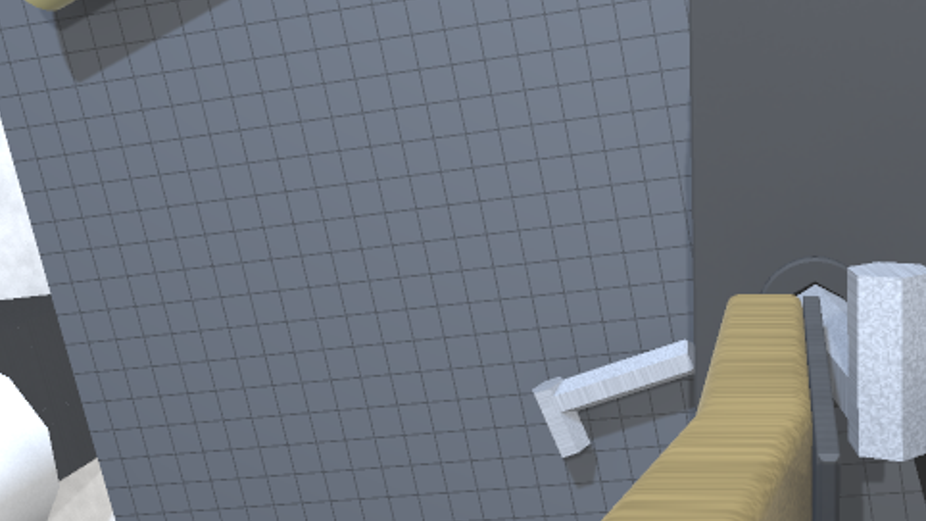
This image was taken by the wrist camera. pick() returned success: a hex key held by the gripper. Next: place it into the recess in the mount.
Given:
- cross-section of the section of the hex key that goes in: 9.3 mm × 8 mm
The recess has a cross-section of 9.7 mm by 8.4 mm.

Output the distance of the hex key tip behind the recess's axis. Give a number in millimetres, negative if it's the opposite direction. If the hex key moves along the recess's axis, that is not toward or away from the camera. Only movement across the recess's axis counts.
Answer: 0
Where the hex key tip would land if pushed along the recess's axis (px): [814, 313]
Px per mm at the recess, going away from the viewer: 6.6

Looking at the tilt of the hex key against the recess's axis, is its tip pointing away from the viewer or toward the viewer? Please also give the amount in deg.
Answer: Away, 5.4°

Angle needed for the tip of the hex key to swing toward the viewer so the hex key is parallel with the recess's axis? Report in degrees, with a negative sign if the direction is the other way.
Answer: +5.4
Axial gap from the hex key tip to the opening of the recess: 1 mm
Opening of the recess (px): [814, 313]
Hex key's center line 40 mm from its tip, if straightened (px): [843, 446]
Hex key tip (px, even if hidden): [815, 315]

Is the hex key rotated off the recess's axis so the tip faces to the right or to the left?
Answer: Left

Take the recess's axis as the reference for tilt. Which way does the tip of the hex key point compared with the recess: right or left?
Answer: Left
